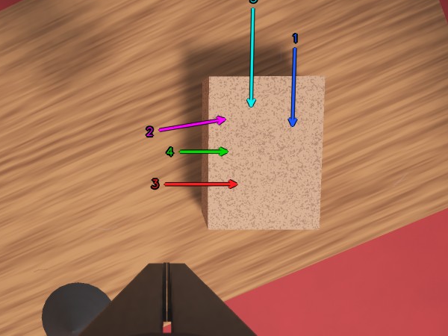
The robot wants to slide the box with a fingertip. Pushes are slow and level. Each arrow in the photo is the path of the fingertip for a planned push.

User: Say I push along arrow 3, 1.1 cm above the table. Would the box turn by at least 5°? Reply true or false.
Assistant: true

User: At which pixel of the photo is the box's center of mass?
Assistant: [256, 150]

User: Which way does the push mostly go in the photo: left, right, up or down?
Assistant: right

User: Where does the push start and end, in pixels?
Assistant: From [165, 184] to [235, 184]
